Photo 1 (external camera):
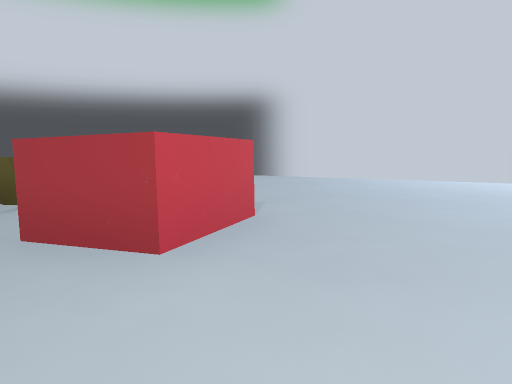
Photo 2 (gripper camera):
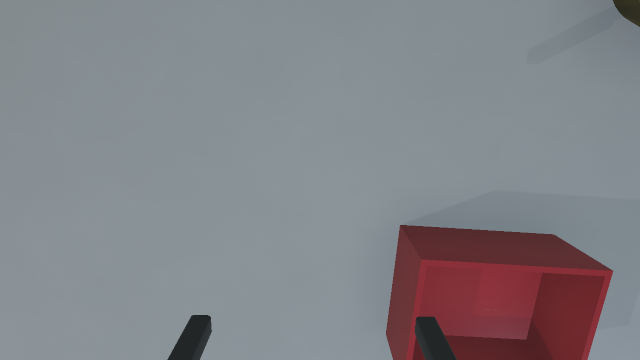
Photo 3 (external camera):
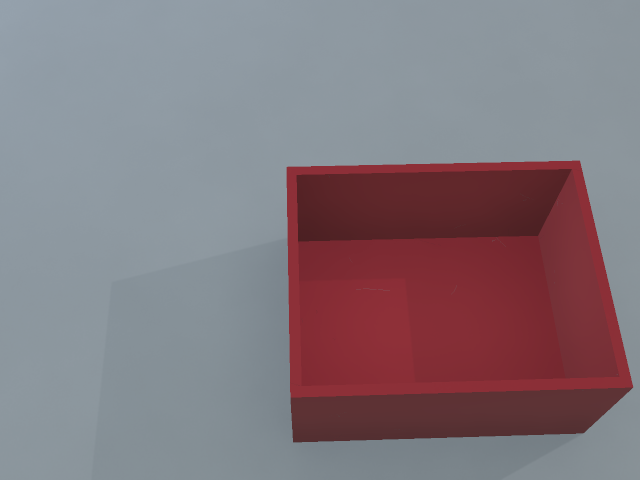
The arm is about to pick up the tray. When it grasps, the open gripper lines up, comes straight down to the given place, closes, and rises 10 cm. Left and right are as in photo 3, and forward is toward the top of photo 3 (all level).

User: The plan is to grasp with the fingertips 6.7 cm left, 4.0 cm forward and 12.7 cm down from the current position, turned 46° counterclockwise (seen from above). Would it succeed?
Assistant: No.
